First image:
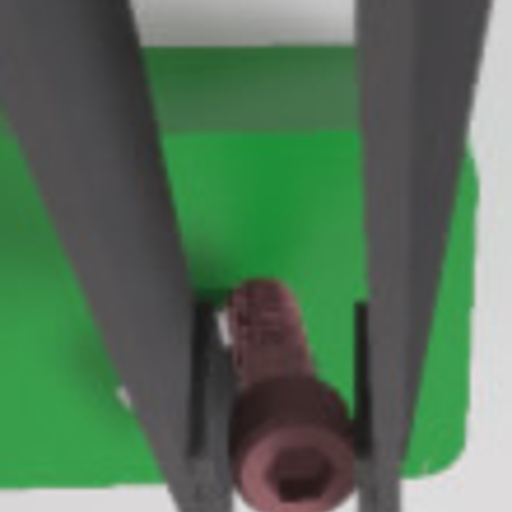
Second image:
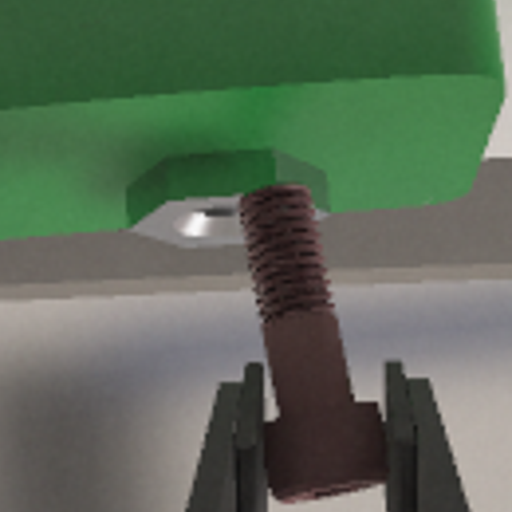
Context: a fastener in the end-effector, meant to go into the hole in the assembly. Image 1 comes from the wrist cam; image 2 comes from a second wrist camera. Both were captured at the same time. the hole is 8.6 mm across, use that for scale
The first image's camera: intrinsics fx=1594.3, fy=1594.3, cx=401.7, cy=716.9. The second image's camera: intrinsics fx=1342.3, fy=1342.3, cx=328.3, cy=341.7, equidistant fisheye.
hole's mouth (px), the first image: [219, 390]
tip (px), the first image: [261, 307]
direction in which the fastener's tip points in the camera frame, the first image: [-0.18, -0.68, 0.71]
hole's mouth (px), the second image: [228, 222]
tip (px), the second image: [273, 195]
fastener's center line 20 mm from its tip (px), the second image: [311, 382]
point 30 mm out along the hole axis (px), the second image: [247, 491]
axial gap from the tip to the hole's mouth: 0.6 mm
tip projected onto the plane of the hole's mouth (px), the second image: [273, 190]
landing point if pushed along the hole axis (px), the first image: [261, 304]
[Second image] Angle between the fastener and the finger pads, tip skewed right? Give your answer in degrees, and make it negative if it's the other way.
-10.2
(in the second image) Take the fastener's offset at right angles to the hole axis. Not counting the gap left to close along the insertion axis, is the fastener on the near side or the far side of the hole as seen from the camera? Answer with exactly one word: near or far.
near
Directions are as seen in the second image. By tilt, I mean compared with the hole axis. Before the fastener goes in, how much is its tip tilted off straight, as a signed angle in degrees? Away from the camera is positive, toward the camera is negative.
+1.8°
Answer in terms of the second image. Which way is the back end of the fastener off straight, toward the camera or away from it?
Toward the camera, by 1.8°.
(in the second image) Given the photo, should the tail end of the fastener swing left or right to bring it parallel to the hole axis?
left
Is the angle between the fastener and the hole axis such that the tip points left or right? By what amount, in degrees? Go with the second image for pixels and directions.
6.9° left
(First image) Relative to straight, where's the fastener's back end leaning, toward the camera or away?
It's leaning toward the camera.
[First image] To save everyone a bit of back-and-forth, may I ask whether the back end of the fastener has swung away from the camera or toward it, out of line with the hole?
Toward
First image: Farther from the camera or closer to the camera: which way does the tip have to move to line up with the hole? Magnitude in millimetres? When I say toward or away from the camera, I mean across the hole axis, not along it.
11.2 mm farther
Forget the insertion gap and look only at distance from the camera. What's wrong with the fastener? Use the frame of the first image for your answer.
Too close to the camera.
